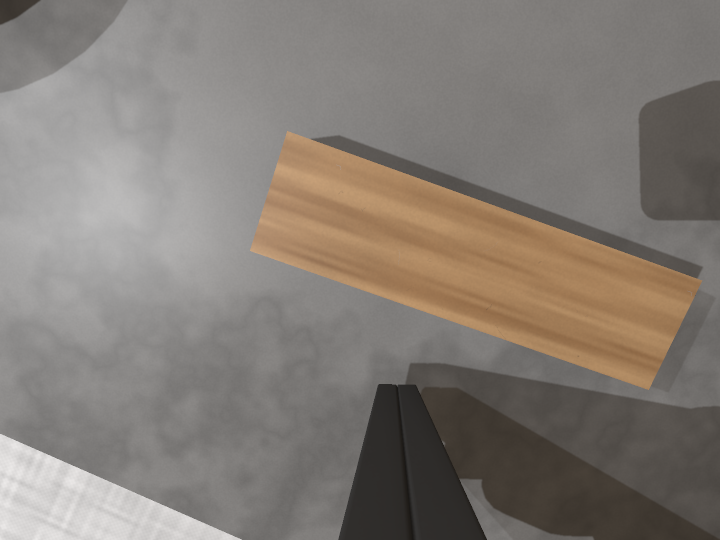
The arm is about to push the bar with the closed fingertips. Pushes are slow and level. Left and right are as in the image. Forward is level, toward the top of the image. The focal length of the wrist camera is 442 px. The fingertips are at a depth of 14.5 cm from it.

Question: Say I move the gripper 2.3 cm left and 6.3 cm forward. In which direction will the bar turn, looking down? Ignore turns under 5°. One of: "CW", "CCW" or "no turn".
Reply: CW
